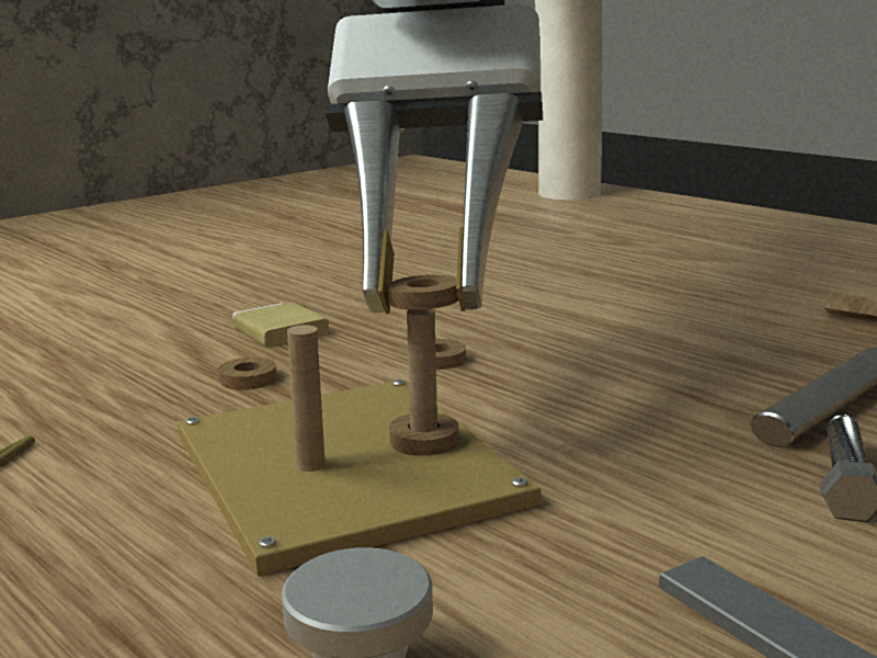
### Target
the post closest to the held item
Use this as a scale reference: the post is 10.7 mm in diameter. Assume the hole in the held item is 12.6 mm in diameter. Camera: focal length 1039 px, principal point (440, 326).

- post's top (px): (420, 311)
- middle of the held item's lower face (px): (424, 300)
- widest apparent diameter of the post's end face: 28 px
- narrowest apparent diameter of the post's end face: 8 px
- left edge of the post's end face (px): (406, 311)
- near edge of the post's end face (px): (420, 315)
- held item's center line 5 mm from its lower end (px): (423, 287)
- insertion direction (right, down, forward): [0.02, 0.95, 0.31]
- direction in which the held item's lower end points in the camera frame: [0.06, 0.96, 0.27]
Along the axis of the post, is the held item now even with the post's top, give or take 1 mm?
no
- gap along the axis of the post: 4.2 mm
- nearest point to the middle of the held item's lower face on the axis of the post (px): (420, 300)
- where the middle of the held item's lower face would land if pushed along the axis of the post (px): (424, 311)
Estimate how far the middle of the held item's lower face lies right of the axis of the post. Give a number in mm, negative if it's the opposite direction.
1.5
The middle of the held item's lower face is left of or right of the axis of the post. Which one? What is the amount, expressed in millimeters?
right, 1.5 mm
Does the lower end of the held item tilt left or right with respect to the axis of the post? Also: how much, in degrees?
right, 2°
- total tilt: 3°
